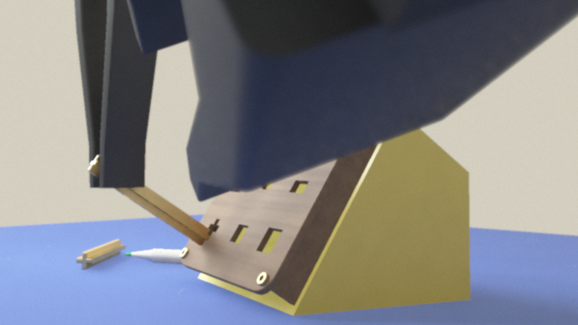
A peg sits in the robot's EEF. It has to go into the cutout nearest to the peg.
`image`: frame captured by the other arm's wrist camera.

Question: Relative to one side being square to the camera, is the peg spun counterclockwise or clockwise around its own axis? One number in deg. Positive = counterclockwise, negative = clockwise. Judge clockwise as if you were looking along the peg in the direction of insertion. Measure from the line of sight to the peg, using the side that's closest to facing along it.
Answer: 10.0
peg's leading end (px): (205, 237)
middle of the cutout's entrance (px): (213, 227)
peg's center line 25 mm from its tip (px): (164, 210)
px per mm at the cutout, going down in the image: 2.1
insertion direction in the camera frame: [0.74, 0.59, 0.31]
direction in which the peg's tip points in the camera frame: [0.77, 0.58, 0.28]
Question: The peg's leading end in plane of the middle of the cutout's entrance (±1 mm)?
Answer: yes
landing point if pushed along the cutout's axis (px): (205, 238)
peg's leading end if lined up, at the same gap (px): (212, 227)
